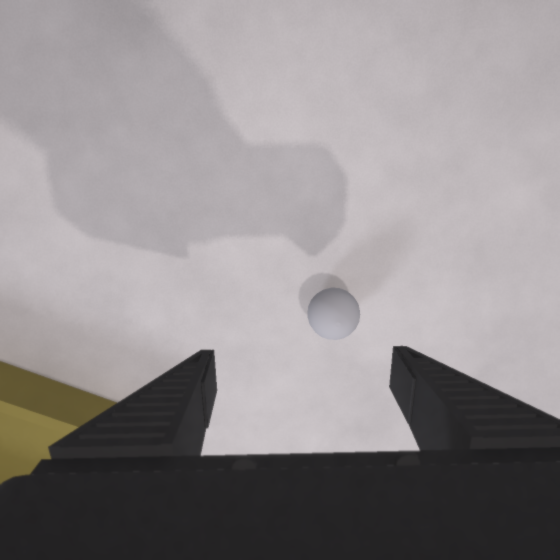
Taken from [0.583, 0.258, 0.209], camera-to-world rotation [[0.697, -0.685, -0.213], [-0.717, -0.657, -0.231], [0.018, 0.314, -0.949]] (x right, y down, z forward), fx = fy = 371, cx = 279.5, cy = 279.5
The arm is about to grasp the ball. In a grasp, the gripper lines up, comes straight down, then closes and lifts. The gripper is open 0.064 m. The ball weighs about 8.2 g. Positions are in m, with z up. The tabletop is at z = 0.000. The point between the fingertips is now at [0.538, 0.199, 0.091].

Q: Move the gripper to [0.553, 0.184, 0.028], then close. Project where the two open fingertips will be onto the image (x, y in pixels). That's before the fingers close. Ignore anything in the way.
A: [273, 303] and [394, 301]

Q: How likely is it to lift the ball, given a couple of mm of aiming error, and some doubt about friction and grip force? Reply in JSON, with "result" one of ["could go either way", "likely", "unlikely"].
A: {"result": "unlikely"}
